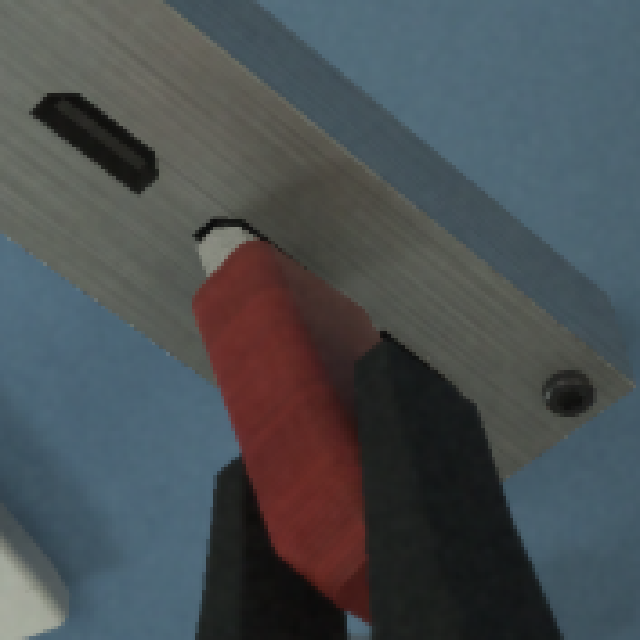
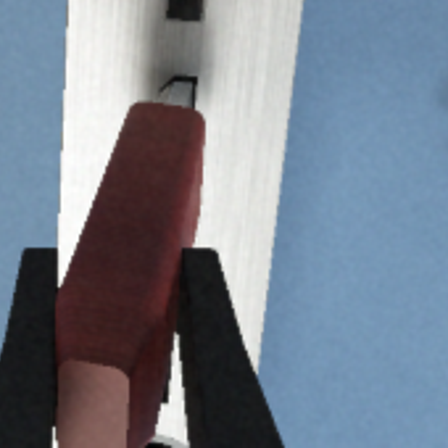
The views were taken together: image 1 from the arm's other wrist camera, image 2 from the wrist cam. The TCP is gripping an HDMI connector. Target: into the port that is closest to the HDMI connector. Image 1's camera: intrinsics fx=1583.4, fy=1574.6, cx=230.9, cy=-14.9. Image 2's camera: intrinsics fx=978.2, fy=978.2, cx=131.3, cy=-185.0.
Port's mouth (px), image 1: (259, 260)
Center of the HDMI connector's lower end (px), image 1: (260, 264)
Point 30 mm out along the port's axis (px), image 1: (264, 472)
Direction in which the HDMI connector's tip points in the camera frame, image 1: [-0.21, -0.35, 0.91]
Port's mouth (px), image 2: (175, 121)
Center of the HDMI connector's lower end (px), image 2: (174, 126)
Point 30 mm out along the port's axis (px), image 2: (197, 283)
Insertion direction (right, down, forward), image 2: [-0.04, -0.30, 0.95]
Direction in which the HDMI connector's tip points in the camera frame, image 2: [0.19, -0.22, 0.96]
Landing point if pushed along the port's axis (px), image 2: (174, 122)
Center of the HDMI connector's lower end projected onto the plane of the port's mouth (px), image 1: (259, 258)

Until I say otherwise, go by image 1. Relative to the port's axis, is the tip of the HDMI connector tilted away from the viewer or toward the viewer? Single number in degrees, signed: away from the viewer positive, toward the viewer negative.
7

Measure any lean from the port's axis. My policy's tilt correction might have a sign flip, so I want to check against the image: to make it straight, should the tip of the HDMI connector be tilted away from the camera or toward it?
The tip should be tilted toward the camera.

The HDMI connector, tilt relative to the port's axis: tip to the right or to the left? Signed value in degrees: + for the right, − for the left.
-12

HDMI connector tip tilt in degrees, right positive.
-12

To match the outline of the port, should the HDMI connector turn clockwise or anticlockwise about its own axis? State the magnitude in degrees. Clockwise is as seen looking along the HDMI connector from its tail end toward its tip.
Clockwise, 1°
